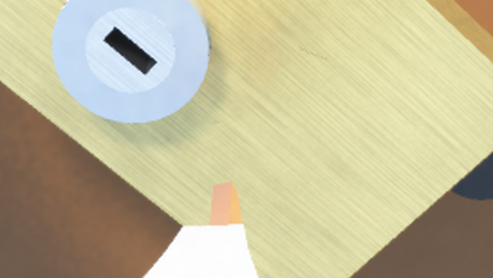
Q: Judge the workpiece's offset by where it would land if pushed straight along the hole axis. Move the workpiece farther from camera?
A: No
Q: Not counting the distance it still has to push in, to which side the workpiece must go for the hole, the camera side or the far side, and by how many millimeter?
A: To the camera side, 14 mm.
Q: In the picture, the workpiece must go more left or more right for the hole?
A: More left
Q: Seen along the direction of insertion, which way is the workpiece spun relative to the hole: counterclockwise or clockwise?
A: It's spun clockwise.
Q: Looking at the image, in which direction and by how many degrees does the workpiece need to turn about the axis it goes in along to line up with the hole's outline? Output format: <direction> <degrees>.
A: counterclockwise 34
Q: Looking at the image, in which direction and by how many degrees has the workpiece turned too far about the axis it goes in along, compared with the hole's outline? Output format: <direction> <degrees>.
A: clockwise 34
